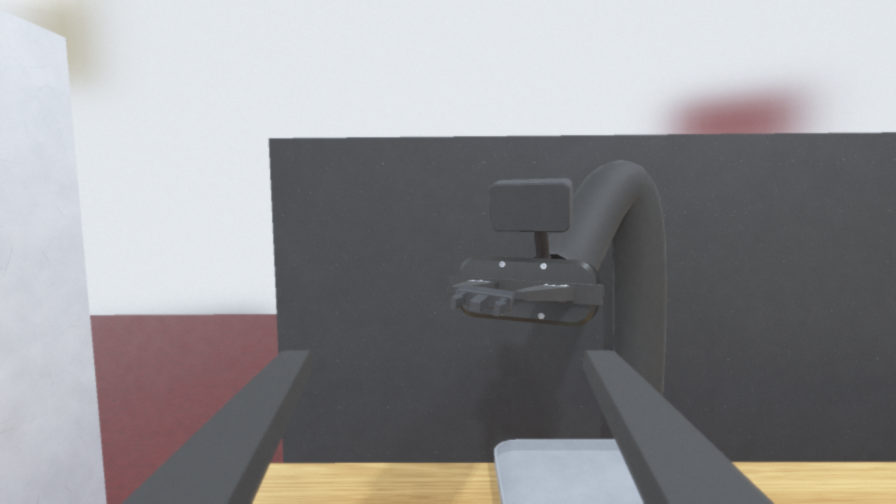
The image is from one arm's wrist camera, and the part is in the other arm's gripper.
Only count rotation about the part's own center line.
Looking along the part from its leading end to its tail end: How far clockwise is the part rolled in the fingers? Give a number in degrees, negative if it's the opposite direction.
5
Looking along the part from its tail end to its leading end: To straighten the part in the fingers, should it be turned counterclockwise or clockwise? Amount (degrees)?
5 degrees clockwise
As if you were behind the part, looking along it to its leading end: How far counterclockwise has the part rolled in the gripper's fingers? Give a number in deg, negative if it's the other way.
5
